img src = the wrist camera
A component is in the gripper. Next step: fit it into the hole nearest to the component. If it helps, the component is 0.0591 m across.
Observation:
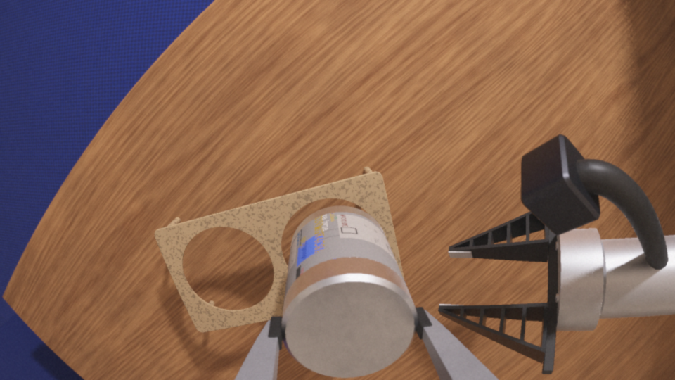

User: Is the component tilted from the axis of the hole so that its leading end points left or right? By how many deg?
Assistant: 1 degree right
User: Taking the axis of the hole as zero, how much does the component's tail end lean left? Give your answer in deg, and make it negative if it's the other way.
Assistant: 1
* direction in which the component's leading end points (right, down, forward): [-0.06, -0.31, 0.95]
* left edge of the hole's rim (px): (282, 253)
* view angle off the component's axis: 28 degrees
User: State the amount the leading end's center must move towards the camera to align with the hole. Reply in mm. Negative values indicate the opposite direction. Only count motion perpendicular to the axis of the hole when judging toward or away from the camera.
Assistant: -5.2
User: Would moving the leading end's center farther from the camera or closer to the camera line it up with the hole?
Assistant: farther
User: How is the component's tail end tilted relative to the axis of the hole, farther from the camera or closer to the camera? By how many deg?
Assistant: 3 degrees farther
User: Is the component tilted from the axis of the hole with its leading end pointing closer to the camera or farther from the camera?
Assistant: closer
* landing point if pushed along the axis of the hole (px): (336, 238)
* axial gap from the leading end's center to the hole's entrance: 19.2 mm
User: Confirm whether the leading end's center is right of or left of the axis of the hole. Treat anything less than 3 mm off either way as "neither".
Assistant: right
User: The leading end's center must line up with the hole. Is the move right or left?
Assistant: left
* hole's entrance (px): (331, 246)
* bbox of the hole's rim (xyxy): [281, 198, 379, 289]
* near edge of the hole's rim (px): (323, 199)
